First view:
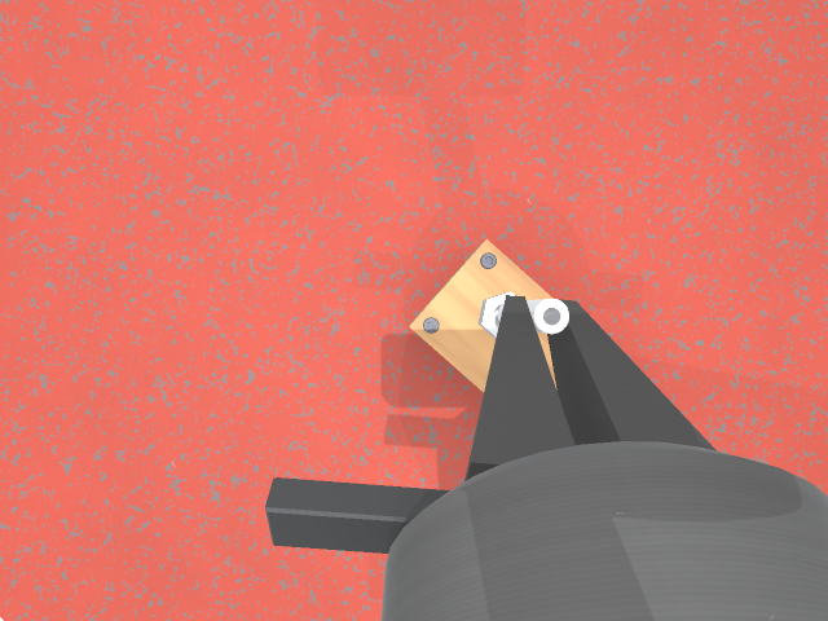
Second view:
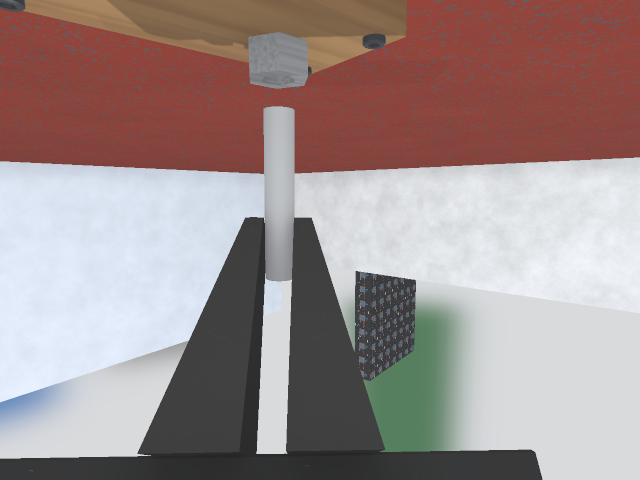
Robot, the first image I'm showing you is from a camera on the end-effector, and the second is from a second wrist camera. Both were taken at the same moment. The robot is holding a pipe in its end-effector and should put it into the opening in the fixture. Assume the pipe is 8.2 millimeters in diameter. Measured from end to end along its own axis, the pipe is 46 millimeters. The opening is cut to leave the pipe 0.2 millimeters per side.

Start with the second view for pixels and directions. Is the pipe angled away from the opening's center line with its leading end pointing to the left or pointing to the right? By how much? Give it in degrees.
1 degree right

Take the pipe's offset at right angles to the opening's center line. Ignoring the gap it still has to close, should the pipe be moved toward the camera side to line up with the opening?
Yes

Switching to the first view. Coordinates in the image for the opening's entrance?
(505, 316)

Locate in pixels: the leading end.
(510, 314)

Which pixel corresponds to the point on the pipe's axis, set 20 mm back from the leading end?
(525, 315)

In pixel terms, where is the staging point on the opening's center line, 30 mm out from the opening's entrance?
(526, 317)

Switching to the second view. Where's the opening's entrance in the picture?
(278, 80)

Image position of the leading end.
(278, 109)

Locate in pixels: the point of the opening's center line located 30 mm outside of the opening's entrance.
(280, 195)

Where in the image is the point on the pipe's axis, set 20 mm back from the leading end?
(279, 185)

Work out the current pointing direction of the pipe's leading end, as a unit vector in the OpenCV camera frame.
[0.01, -0.99, -0.13]

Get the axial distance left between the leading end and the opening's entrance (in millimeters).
7.3

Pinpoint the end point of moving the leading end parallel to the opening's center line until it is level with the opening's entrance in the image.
(278, 81)

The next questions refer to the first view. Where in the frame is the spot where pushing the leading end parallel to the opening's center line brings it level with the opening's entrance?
(505, 314)
